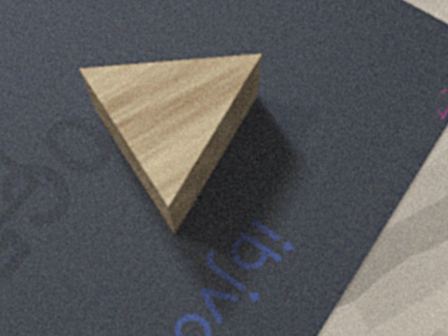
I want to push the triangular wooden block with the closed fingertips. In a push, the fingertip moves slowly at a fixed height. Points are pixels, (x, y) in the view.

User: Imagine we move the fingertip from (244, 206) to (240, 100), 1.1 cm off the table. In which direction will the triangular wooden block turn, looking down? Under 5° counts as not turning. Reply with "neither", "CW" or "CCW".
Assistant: CCW
